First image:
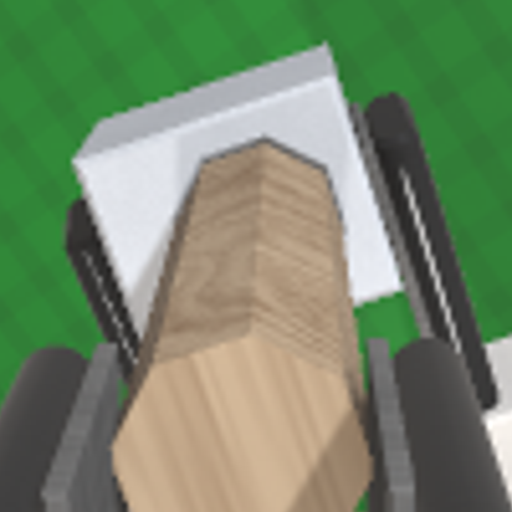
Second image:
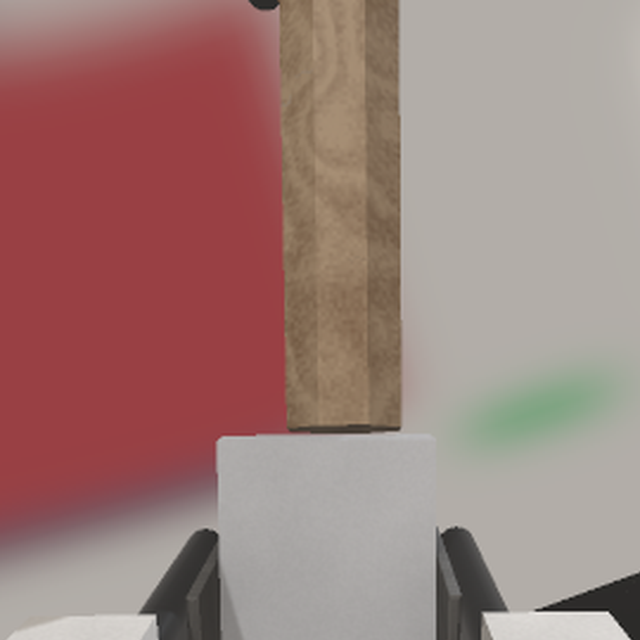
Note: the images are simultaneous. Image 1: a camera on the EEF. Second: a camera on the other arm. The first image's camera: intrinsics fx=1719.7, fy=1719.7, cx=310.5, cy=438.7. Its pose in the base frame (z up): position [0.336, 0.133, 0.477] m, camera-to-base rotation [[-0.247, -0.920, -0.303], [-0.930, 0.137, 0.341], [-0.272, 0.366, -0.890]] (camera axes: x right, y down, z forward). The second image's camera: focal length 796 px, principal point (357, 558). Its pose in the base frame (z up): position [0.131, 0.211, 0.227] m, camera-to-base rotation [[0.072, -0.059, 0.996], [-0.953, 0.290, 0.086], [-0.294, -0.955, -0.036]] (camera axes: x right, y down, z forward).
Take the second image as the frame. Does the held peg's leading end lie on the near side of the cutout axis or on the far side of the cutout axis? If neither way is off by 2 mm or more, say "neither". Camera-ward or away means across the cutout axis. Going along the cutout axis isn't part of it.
neither
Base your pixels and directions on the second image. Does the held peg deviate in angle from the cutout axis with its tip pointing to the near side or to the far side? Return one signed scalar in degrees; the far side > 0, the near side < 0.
0.1
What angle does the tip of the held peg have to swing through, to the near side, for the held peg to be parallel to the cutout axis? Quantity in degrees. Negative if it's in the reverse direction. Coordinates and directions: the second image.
0.1
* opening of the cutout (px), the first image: (259, 224)
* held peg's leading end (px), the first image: (259, 227)
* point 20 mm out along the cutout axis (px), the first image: (257, 256)
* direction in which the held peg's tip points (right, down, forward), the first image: [-0.01, -0.33, 0.94]
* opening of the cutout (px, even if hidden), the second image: (344, 440)
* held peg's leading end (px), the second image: (344, 429)
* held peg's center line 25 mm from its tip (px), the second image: (343, 301)
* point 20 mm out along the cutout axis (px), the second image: (343, 338)
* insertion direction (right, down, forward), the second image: [0.01, 1.00, 0.08]
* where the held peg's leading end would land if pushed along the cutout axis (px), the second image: (344, 440)
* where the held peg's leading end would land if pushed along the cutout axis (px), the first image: (259, 224)
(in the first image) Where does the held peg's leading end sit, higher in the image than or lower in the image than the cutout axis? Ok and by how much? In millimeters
0.0 mm
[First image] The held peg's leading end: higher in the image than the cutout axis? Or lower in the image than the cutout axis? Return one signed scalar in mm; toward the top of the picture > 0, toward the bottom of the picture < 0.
0.0
